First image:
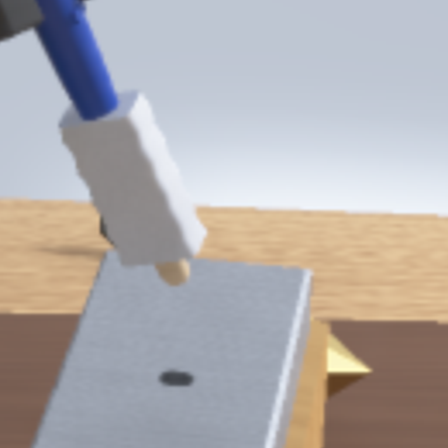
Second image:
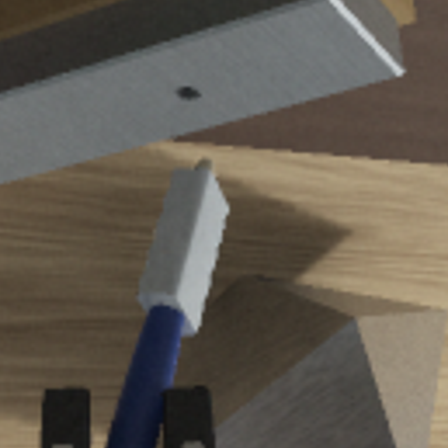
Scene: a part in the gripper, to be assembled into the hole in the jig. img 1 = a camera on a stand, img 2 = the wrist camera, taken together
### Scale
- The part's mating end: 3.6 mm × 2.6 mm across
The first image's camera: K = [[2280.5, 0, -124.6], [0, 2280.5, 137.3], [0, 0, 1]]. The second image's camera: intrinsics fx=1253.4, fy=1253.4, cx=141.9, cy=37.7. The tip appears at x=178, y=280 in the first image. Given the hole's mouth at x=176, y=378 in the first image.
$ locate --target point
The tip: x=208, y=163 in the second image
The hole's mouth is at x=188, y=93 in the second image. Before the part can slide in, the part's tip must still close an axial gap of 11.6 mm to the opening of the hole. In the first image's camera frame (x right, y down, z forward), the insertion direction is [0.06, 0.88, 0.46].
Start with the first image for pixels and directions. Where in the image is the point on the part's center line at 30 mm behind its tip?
x=80, y=67

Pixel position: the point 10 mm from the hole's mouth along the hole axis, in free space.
x=176, y=305

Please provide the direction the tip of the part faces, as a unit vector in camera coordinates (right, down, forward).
[0.41, 0.80, 0.44]

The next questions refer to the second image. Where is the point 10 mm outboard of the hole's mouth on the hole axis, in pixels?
x=191, y=157

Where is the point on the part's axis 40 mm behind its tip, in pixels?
x=135, y=429

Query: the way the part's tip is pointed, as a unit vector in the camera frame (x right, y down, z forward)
[0.25, -0.70, 0.67]

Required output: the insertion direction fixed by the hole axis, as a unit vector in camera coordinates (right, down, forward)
[-0.03, -0.87, 0.49]

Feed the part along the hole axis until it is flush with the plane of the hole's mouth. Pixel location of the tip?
x=203, y=88

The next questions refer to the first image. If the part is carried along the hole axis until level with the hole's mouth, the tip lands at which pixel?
x=177, y=365

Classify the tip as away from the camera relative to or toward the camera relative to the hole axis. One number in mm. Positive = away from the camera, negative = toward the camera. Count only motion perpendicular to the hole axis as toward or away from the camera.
+3

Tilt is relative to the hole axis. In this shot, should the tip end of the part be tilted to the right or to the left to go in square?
It should be tilted to the left.

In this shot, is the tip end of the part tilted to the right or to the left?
It's tilted to the right.

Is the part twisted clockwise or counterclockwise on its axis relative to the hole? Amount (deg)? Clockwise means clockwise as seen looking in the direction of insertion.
Can't tell exactly from this view: somewhere between 38° clockwise and 0°. A closer look or another angle would help.

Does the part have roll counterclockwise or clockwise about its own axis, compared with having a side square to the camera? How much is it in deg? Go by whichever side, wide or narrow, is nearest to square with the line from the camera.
Unclear from this view: somewhere between 55° clockwise and 9° clockwise. A closer look or another angle would help.

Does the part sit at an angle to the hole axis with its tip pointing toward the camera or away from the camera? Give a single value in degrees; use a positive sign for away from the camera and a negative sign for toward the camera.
+3

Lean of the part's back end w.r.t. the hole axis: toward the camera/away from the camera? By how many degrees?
toward, 3°

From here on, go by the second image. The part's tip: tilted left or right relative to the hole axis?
right

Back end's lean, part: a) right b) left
b
